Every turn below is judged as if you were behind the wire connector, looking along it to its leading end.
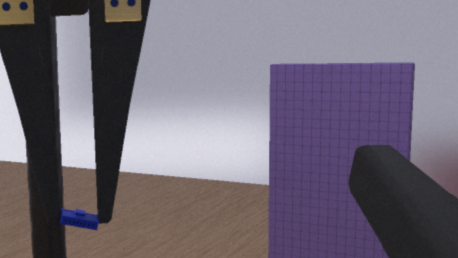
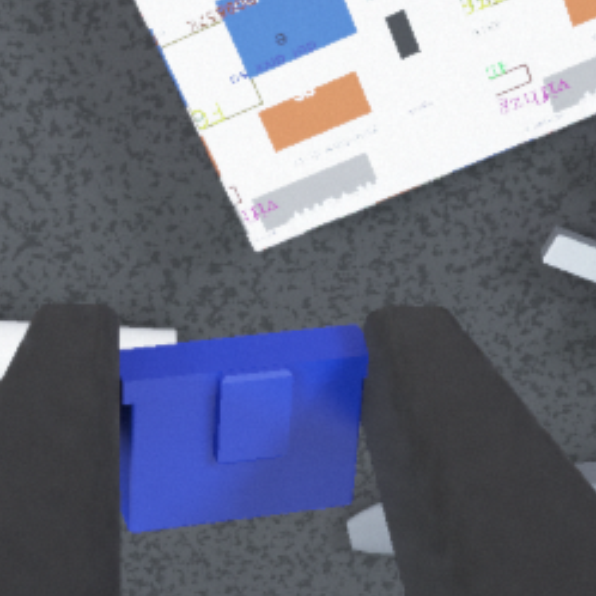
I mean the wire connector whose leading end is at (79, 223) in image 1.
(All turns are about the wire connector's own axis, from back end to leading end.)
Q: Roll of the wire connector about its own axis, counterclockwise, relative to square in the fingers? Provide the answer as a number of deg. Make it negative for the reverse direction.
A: 13
